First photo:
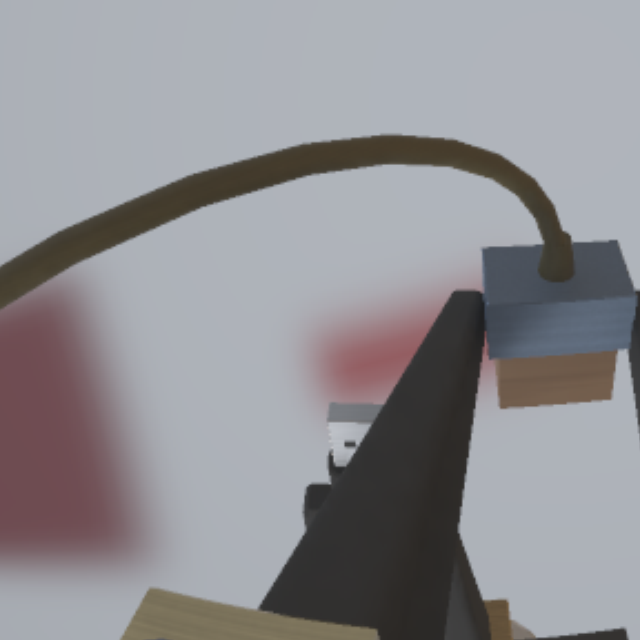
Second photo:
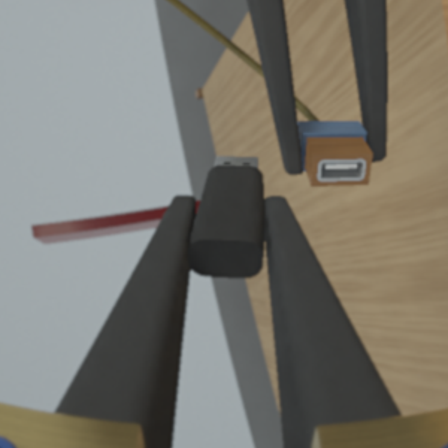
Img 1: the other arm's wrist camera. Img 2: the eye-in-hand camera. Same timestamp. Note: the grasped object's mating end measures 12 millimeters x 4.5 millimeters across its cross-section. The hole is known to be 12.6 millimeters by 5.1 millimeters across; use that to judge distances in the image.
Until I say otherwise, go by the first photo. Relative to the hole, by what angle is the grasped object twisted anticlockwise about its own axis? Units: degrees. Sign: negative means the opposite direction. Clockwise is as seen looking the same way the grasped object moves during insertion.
0
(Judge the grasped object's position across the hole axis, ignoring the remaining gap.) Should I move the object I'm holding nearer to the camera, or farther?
I should move it farther.
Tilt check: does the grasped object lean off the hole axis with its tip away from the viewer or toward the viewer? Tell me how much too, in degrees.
4° away
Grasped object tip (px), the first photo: (364, 412)
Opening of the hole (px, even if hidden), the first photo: (551, 381)
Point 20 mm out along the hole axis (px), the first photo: (548, 451)
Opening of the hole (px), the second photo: (341, 170)
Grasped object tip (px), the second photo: (237, 163)
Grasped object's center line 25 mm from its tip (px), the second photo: (232, 201)
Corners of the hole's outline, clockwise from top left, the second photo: (321, 163), (363, 162), (361, 177), (320, 178)
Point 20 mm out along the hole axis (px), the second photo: (357, 203)
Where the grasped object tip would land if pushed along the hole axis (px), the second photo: (237, 160)
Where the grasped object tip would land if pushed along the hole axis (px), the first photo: (362, 404)
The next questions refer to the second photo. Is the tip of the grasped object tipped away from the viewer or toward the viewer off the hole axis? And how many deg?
5° away
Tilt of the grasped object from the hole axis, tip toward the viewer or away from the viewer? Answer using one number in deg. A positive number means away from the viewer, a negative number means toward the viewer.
5
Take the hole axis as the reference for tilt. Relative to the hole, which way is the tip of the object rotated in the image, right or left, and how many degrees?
Right, 2 degrees
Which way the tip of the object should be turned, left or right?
It should be turned to the left.
